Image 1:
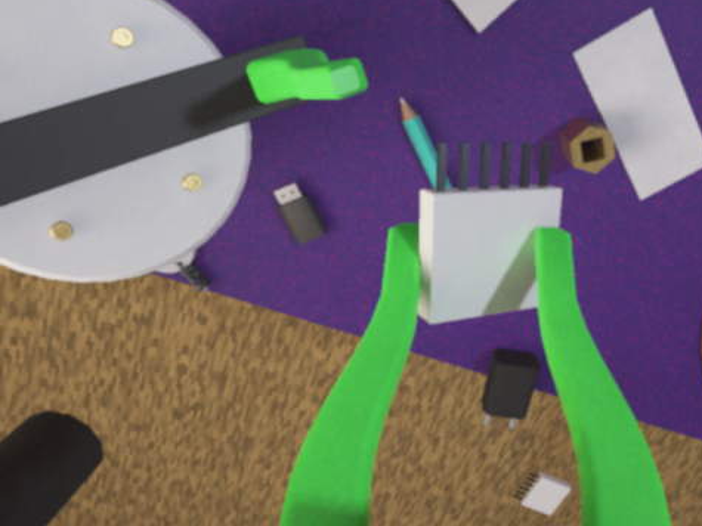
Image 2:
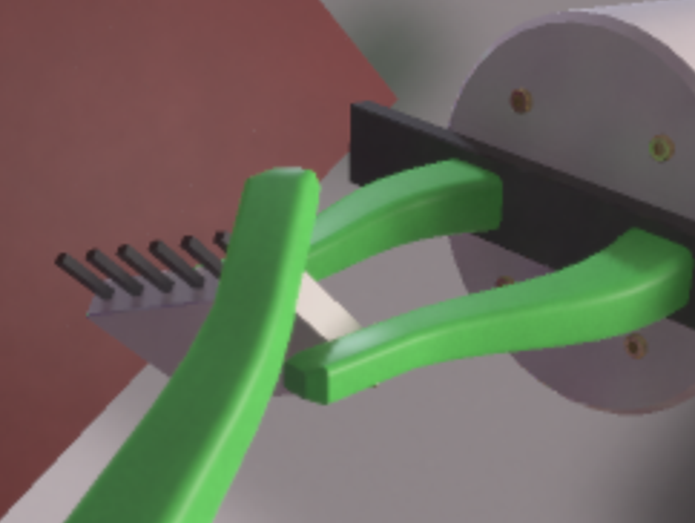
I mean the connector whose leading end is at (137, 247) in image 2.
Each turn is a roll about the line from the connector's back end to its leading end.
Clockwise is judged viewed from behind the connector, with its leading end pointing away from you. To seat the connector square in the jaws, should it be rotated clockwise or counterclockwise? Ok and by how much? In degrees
29° counterclockwise
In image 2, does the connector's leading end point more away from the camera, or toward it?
toward
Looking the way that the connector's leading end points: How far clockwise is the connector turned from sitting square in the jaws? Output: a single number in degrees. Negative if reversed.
29
